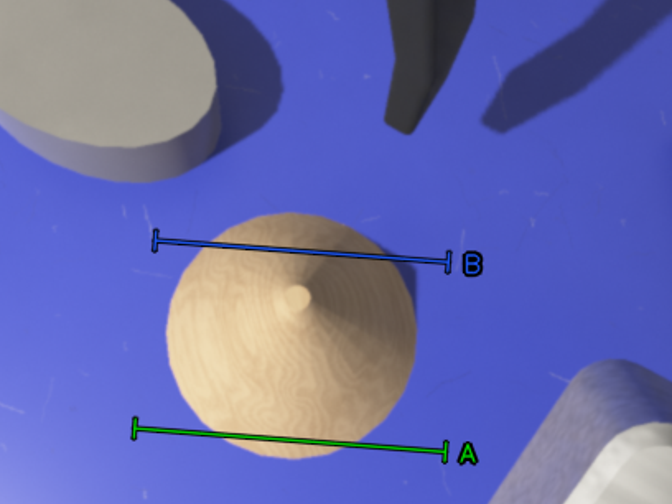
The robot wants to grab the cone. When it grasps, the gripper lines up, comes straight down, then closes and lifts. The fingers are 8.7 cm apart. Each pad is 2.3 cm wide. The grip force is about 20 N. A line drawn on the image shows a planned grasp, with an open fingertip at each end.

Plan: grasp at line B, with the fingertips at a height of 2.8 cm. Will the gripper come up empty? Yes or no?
Yes
